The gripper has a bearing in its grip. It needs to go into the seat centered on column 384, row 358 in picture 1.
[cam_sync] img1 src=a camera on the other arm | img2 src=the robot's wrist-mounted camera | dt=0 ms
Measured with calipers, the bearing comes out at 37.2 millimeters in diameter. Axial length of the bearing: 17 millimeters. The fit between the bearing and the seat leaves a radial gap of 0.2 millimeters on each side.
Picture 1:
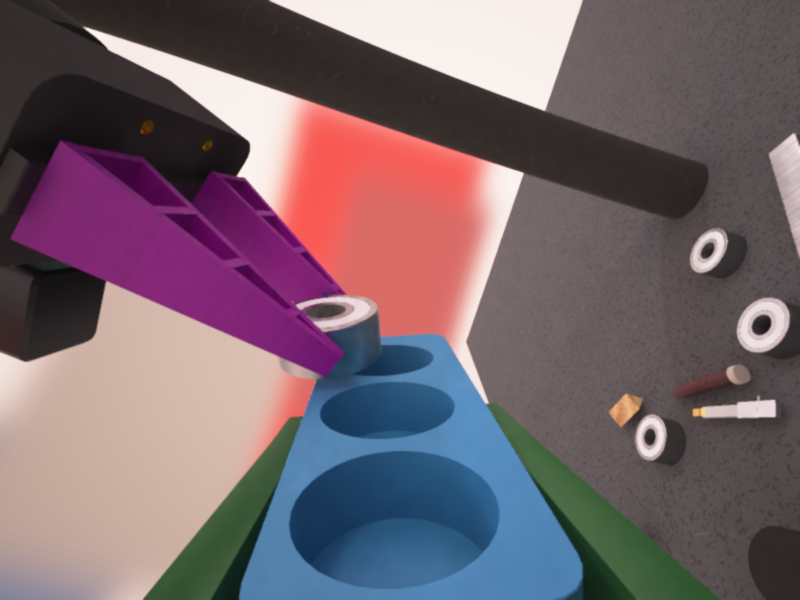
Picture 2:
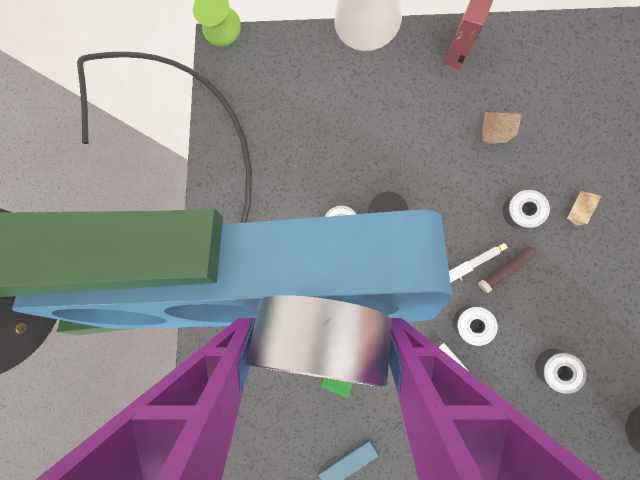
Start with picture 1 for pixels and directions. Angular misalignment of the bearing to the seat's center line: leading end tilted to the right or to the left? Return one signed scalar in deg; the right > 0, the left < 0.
2
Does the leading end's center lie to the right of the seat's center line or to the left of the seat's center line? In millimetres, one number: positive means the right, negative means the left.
-19.4
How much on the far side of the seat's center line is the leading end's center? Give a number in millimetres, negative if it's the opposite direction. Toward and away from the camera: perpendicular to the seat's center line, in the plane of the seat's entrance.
-1.8
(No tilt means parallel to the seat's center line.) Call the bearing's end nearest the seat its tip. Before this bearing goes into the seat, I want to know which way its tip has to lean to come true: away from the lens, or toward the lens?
Toward the lens
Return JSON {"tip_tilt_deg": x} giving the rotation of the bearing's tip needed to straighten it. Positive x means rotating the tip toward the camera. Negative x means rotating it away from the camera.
{"tip_tilt_deg": 8}
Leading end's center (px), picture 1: (331, 354)
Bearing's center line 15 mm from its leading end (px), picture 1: (326, 316)
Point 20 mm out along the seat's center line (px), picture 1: (381, 306)
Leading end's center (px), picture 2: (324, 312)
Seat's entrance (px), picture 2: (342, 310)
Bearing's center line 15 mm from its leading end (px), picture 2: (316, 368)
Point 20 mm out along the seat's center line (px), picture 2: (343, 374)
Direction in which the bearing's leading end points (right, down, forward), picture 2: [0.15, -0.92, 0.37]
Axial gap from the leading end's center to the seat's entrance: 3.9 mm
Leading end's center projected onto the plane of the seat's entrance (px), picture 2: (324, 299)
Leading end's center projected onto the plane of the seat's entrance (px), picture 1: (332, 364)
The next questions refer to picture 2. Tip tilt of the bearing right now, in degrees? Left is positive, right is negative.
-8°
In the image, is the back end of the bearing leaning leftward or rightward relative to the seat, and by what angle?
Leftward, 8°
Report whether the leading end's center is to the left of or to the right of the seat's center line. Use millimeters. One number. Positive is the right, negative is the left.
-5.4
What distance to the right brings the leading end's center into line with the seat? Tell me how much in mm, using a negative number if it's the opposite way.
5.4
